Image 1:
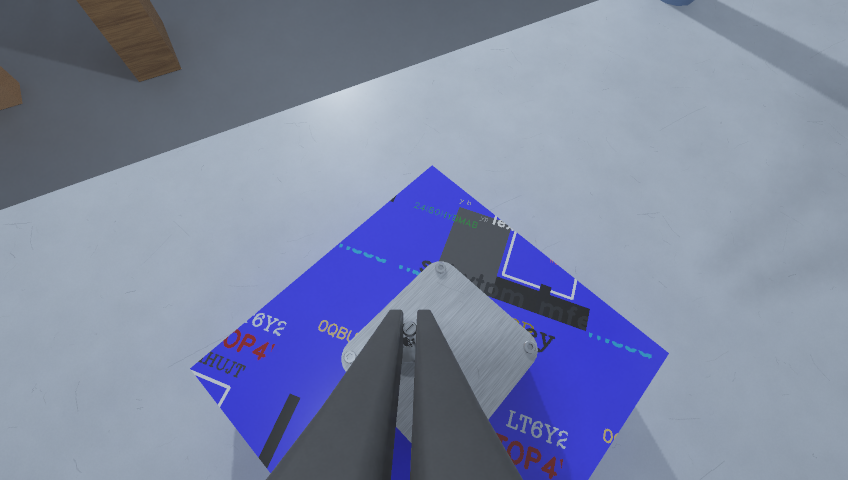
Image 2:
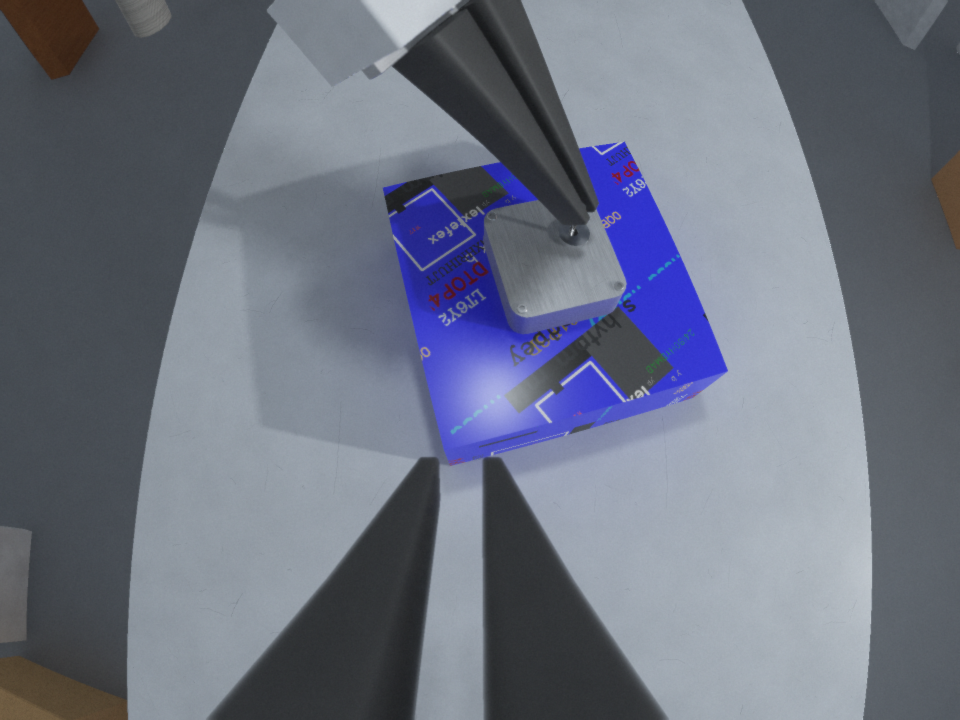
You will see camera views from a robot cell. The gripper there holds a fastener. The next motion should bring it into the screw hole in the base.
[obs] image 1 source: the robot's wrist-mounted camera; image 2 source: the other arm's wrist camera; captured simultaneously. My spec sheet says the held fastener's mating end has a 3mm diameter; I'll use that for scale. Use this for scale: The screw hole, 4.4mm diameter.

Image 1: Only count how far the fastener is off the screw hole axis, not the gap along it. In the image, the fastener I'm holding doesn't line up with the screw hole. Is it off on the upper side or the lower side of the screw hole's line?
lower

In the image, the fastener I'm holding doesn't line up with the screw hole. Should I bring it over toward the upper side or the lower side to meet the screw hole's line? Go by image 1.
upper

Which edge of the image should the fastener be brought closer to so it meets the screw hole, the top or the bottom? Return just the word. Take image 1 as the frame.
top

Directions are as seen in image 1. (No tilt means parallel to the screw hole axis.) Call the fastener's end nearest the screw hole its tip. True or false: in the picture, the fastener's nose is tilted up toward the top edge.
False

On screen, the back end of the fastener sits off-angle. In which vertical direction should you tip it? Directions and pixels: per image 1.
Down

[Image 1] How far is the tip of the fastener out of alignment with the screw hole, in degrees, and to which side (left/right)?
2 degrees, right

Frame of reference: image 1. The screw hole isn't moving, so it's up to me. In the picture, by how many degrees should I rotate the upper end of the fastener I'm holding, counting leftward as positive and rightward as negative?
-2°

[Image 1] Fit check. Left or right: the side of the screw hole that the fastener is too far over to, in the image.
Right

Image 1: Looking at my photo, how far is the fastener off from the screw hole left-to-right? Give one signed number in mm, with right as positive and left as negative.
+1.9 mm
